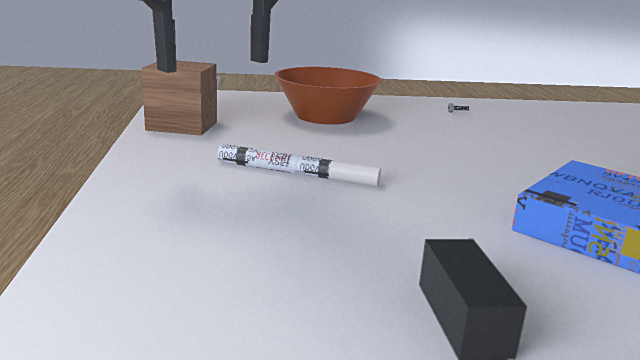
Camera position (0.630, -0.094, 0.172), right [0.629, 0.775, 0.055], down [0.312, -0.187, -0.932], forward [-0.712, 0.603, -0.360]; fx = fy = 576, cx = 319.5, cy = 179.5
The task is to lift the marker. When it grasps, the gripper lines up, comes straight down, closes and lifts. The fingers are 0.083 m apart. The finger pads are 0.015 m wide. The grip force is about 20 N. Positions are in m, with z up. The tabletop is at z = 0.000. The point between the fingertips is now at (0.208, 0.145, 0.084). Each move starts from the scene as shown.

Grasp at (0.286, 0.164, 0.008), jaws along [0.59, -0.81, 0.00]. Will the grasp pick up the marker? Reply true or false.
true

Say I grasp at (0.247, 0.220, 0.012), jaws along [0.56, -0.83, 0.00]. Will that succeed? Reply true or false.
false

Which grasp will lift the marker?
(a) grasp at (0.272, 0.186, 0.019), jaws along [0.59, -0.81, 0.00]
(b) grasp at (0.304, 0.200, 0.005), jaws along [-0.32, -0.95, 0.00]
(b)

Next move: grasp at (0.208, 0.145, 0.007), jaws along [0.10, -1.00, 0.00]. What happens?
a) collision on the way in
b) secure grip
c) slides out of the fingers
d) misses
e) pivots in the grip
c

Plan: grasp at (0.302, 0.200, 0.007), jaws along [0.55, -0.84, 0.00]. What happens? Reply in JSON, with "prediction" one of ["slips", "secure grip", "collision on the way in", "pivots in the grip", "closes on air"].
{"prediction": "secure grip"}

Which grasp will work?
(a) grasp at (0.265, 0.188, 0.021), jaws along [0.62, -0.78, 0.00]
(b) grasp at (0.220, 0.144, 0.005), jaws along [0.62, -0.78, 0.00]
(b)

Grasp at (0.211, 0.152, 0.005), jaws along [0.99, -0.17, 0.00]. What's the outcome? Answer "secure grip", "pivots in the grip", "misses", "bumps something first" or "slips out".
slips out

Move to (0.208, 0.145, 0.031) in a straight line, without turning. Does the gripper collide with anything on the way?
No

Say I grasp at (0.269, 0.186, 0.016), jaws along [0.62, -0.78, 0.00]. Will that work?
No
